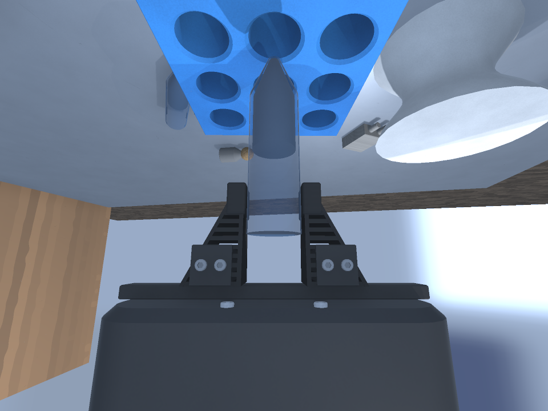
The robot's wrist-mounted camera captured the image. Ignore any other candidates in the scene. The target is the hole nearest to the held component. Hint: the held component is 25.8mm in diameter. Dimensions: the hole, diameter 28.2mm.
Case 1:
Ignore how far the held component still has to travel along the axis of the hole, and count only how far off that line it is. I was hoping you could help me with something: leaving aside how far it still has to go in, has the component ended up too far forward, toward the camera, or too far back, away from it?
back
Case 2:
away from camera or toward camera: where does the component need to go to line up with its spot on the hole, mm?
toward camera, 6.1 mm
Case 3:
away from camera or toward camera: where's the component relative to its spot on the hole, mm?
away from camera, 6.1 mm
